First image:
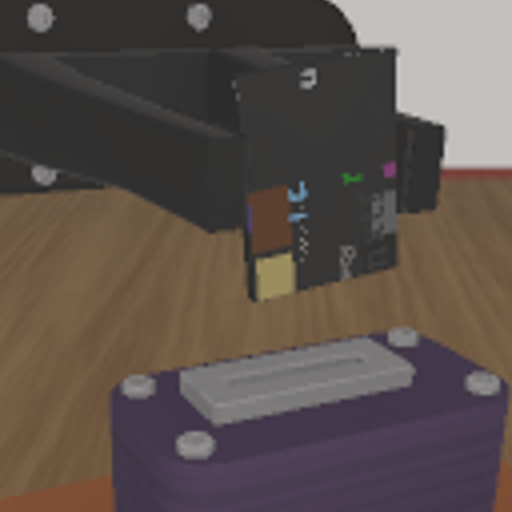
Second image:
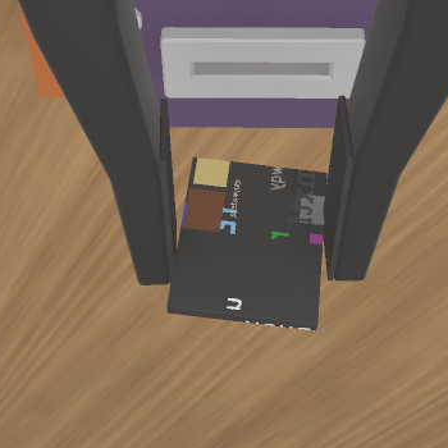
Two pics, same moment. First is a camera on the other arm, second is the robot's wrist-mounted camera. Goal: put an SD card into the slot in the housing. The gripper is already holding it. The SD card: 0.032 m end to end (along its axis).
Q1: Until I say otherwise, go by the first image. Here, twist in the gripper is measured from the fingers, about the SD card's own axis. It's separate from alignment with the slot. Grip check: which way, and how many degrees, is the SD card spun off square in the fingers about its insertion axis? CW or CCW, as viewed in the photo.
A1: CW 3.0°

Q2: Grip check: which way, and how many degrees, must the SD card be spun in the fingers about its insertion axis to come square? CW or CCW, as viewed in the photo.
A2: CCW 3.0°

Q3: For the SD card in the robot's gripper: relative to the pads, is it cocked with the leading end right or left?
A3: Right

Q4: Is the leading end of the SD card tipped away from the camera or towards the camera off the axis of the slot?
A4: Away

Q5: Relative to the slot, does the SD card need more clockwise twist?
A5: No.

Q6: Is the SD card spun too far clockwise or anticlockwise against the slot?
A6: clockwise

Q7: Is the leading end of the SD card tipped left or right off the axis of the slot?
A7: Right

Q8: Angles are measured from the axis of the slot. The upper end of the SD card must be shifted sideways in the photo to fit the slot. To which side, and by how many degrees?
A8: Right, 5.4°

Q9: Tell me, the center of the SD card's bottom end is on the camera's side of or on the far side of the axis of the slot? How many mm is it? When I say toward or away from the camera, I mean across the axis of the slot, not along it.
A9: 6.7 mm to the camera's side

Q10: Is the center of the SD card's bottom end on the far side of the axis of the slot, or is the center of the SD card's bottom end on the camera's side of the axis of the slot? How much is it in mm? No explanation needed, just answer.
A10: 6.7 mm to the camera's side
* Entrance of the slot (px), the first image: (297, 368)
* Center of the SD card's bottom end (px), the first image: (324, 282)
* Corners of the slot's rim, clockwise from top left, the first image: (224, 377), (357, 352), (367, 358), (232, 384)
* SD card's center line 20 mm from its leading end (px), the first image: (317, 149)
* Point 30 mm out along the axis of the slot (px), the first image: (305, 183)
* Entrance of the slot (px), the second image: (262, 71)
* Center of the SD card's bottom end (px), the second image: (259, 167)
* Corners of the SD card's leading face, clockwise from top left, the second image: (193, 156), (327, 172), (325, 179), (192, 163)
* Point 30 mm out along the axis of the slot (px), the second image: (265, 198)
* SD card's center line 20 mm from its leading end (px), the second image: (248, 258)
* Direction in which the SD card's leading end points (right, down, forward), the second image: [0.11, -0.81, 0.58]
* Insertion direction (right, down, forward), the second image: [0.00, -0.82, 0.57]
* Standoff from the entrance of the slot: 16.8 mm
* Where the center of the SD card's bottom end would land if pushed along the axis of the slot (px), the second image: (258, 100)
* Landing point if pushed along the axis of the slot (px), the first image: (318, 386)
